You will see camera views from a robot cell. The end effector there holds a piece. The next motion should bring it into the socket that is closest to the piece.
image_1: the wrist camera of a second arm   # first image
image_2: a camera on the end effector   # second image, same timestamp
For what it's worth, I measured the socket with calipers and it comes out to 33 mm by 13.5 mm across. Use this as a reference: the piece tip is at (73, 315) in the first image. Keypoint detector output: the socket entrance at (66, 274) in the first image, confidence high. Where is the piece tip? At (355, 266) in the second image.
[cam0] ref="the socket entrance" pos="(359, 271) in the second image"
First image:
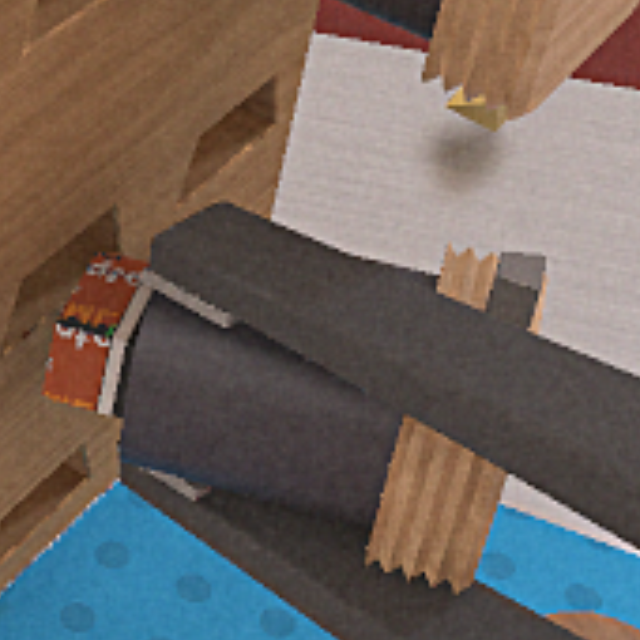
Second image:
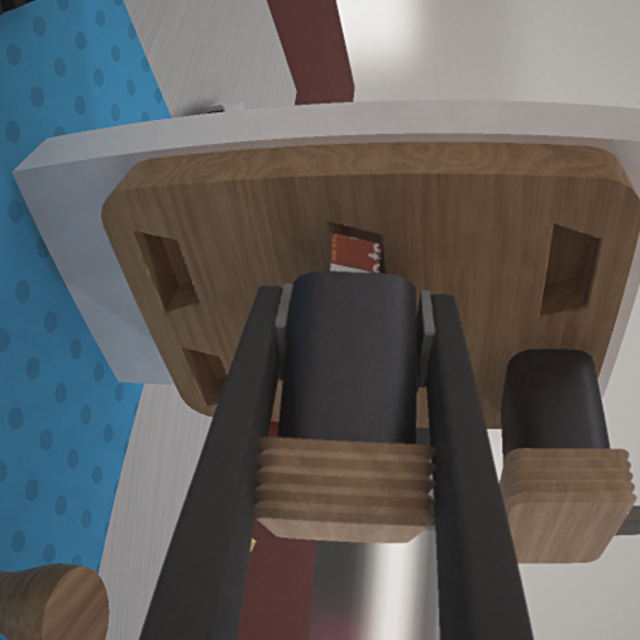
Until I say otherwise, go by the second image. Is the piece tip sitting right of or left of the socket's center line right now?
Left
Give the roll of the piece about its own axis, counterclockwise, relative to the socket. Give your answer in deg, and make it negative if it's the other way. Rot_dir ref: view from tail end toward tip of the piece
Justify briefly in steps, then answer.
Across its tip, its midline runs from (335, 265) to (376, 267)
Matched to the socket, that would run from (335, 266) to (376, 265)
So it's rolled about 8° clockwise
=> -8
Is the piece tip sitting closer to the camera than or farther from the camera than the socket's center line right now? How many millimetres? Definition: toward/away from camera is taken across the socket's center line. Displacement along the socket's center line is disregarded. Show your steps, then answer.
The second image: tip at (355, 266), socket at (359, 271)
The first image: tip at (73, 315), socket at (66, 274)
Let g be the gap along the axis, d the offset away from the second image's camera, and s the offset to the right in the second image
s ≈ -1.2 mm
In the second image it looks -1.3 mm out along the axis: 0.64 g + 0.77 d = -1.3
In the first image it looks 4.1 mm out along the axis: 0.91 g + 0.34 d - 0.22 s = 4.1
Solving: g = 7.0 mm, d = -7.5 mm
=> 7.5 mm closer
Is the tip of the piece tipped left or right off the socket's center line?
Left
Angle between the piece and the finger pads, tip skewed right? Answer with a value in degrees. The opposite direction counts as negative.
0
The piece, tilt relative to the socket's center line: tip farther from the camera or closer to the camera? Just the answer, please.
Closer
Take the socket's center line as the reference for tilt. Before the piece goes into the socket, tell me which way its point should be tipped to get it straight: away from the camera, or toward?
Away
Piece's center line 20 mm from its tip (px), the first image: (195, 346)
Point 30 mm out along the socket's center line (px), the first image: (219, 362)
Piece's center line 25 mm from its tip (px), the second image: (351, 353)
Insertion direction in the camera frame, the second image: [0.13, -0.72, 0.69]
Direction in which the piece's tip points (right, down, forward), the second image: [0.05, -0.91, 0.42]
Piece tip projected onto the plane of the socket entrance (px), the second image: (358, 250)
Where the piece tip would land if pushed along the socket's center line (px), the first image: (38, 295)
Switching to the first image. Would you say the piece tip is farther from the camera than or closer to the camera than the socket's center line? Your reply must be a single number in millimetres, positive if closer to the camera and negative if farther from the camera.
5.4
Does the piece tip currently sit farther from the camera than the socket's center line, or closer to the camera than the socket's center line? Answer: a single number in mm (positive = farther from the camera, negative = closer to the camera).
-5.4
